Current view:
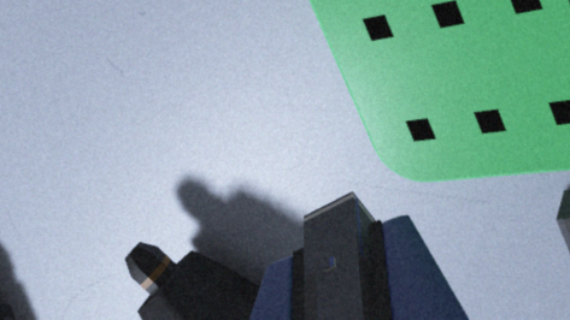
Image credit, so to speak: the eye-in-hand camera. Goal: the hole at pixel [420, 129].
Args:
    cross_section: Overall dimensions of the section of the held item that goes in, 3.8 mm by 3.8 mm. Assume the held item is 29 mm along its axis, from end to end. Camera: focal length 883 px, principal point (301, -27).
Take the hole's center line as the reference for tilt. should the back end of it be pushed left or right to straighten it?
left

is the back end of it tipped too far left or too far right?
right

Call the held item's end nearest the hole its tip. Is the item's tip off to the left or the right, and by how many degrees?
The left, 22°

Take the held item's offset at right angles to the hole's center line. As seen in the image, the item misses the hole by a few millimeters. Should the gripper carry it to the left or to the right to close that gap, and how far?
To the right, 4.2 mm

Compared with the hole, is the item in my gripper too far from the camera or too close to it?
It's too close to the camera.

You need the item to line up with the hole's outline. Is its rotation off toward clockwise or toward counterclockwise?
It's off toward counterclockwise.

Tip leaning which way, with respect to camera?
Away from the camera.

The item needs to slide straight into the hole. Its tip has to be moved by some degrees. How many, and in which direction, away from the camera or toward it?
11 degrees, toward the camera.

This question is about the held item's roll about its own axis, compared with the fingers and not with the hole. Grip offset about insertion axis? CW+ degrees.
-7°

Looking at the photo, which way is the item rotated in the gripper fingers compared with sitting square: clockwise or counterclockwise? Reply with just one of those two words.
counterclockwise
